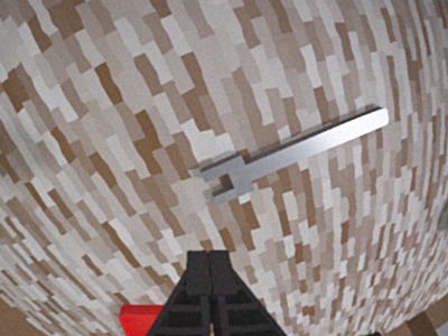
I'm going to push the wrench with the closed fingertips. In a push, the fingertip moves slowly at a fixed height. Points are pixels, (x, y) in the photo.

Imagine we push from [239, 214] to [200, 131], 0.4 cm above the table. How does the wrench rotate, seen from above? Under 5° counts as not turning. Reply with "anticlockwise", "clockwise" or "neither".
clockwise
